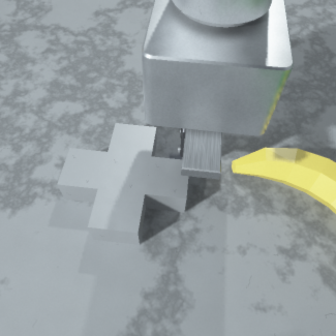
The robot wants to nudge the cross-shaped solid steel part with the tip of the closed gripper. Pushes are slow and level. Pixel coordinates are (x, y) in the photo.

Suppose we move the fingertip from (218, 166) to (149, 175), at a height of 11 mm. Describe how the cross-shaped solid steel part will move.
It slides along with almost no turn.

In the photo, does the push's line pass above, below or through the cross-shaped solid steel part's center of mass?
Through it

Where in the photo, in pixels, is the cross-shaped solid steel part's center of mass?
(126, 180)
